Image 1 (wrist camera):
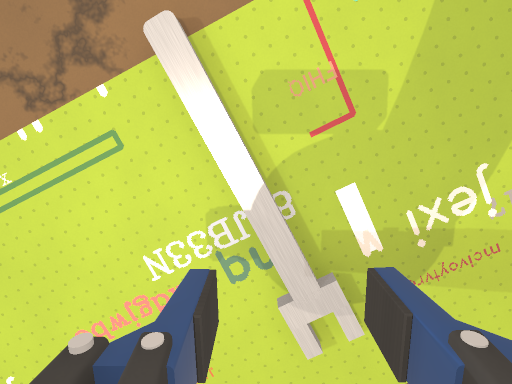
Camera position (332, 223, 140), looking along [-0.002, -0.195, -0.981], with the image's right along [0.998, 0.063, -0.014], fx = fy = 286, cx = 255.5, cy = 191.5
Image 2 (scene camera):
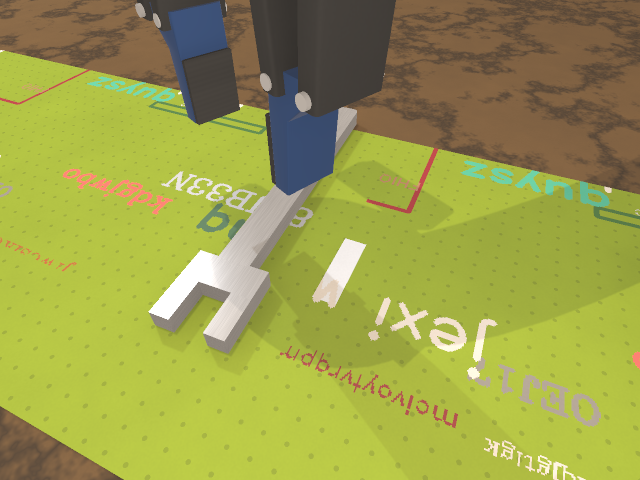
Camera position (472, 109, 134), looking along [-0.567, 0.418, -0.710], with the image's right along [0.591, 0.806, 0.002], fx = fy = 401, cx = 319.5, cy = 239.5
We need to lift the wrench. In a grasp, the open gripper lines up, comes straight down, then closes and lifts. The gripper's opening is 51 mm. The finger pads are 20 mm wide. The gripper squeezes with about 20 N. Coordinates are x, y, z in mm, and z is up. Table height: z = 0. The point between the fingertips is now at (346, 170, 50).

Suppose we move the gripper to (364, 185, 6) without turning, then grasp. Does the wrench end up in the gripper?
No

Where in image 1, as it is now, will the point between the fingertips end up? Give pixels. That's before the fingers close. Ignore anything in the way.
(319, 220)

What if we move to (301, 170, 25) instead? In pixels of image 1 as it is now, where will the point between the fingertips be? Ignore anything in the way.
(180, 257)

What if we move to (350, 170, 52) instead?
(303, 300)

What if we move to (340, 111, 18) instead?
(261, 366)

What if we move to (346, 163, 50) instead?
(289, 313)

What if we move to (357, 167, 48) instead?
(320, 302)

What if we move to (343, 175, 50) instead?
(281, 280)

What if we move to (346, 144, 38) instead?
(282, 337)
